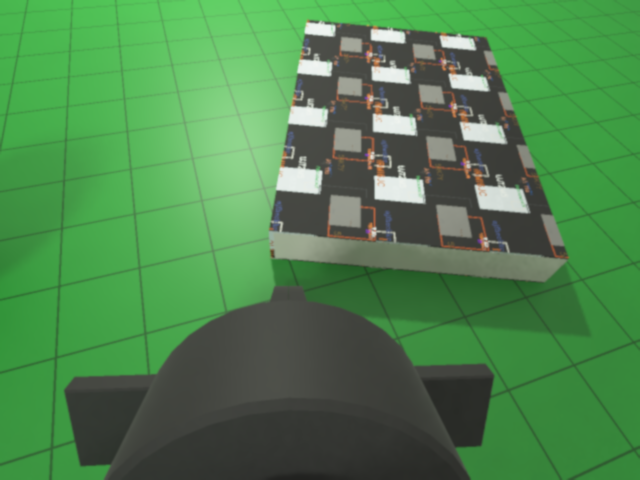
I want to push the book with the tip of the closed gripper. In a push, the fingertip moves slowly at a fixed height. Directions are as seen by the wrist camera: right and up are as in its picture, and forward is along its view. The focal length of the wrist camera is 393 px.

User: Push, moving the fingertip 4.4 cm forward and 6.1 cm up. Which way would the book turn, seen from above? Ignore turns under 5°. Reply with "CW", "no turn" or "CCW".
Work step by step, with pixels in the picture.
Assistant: The push goes from [288, 292] to [295, 173].
In the picture, it goes mostly up.
The center of mass is at [401, 124]. Projected to the push's height, it's at [399, 132].
The push's line passes left of the center of mass.
Pushing up, left of the center of mass, turns it clockwise.
Answer: CW
